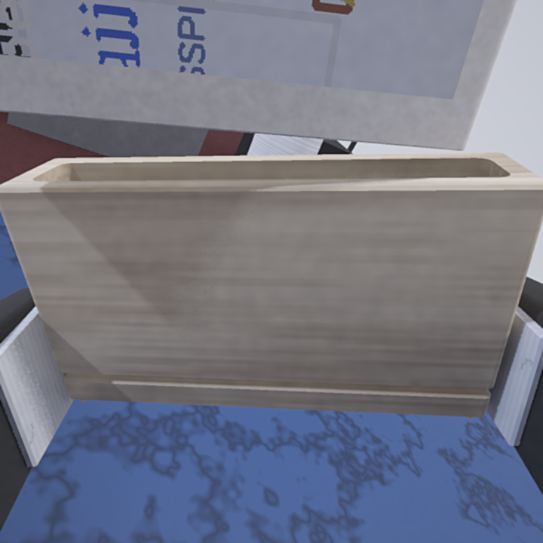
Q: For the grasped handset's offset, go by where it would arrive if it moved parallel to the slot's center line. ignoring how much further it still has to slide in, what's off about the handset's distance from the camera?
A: it's too close
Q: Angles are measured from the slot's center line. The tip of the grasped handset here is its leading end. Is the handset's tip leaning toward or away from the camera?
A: It's leaning away from the camera.
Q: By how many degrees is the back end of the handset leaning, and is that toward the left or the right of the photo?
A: 8°, toward the right.
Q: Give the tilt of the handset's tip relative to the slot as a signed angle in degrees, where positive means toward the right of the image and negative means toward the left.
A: -8°
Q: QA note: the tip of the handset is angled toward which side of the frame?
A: Left
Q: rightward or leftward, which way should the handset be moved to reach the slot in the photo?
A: rightward
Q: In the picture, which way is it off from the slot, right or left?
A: left
